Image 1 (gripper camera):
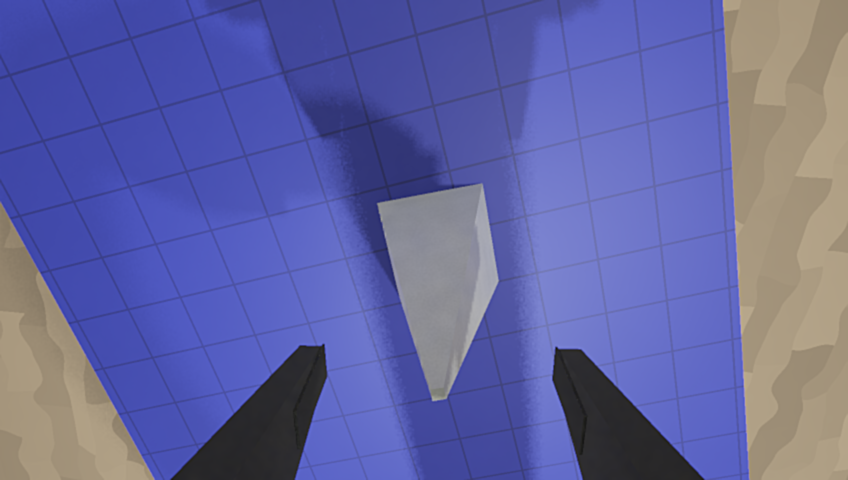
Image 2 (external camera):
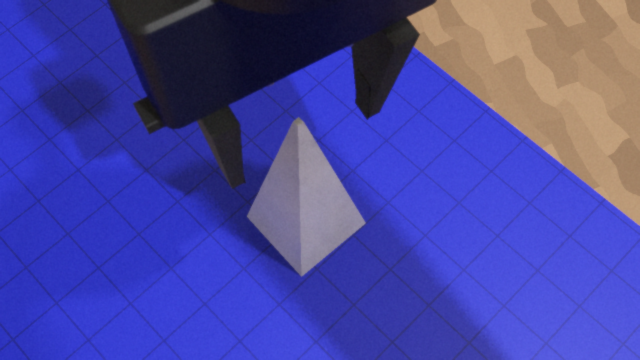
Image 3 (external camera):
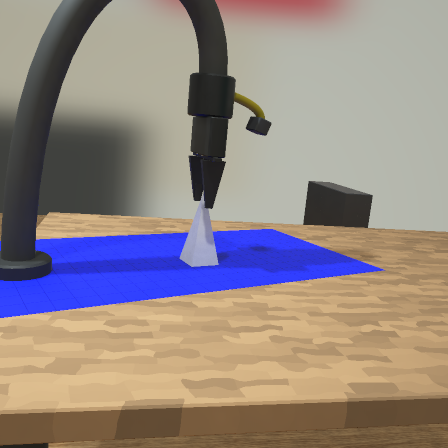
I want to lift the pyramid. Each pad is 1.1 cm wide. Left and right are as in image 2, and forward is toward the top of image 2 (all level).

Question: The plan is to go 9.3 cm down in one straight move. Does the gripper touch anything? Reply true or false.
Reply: true
